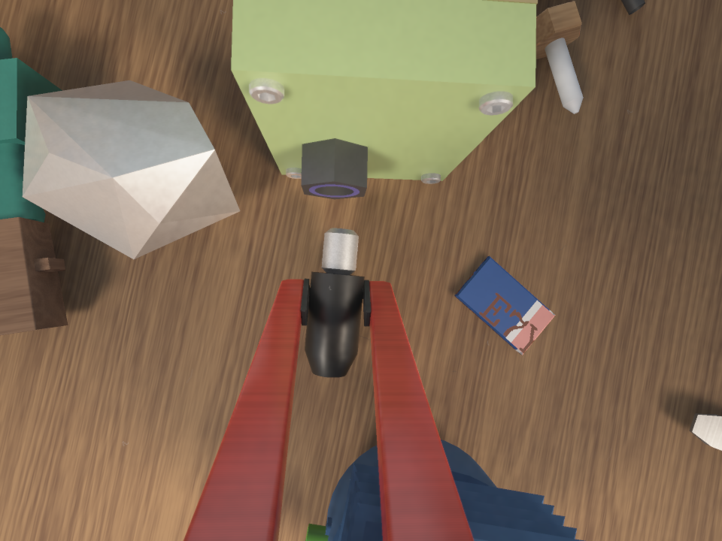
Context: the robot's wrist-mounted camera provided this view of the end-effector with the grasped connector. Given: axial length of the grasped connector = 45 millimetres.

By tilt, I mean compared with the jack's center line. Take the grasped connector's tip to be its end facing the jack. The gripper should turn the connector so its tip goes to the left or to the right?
So the tip goes to the left.
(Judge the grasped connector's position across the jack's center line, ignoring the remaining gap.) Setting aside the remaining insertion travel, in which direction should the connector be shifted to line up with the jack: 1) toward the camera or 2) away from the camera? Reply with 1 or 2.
1
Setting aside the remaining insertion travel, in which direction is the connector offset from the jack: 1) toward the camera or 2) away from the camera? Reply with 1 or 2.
2
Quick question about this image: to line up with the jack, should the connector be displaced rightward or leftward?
It should be displaced leftward.
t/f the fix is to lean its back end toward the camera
true
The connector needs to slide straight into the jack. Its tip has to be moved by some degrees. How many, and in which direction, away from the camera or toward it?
3 degrees, away from the camera.
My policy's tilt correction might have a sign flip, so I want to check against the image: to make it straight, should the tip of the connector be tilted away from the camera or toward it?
The tip should be tilted away from the camera.
